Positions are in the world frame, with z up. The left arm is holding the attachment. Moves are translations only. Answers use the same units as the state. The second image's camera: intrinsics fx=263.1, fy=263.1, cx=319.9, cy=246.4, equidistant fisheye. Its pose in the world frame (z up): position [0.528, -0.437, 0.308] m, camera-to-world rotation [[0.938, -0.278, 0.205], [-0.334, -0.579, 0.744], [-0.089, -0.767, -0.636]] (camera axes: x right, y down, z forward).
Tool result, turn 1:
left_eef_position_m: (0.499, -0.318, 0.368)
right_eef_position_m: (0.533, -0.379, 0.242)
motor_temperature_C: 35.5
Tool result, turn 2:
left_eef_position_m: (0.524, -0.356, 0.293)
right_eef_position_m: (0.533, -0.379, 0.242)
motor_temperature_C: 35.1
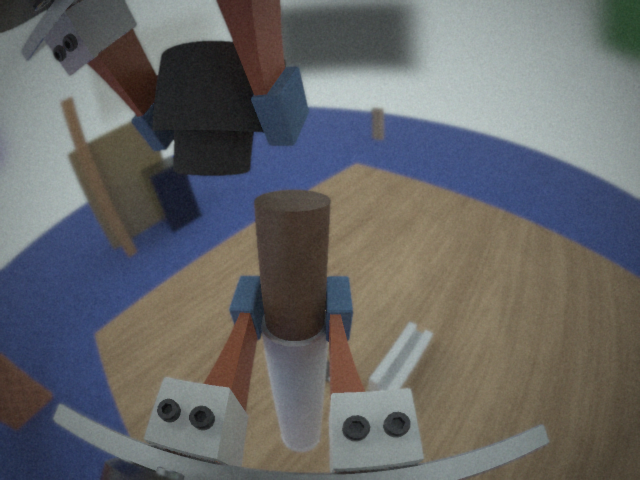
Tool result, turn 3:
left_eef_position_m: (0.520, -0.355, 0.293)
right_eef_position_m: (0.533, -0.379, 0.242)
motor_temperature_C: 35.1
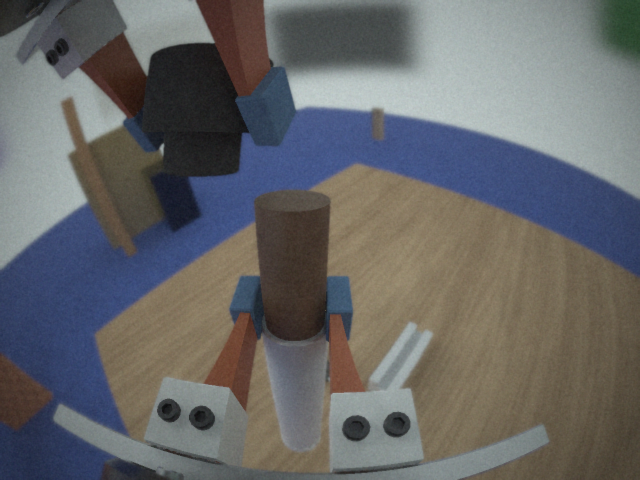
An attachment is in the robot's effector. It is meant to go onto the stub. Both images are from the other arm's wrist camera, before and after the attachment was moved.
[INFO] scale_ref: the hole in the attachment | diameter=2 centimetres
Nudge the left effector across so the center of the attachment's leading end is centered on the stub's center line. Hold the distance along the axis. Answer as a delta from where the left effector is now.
(0.024, -0.021, -0.001)

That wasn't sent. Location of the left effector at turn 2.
(0.524, -0.356, 0.293)

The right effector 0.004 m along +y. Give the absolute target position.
(0.533, -0.375, 0.242)
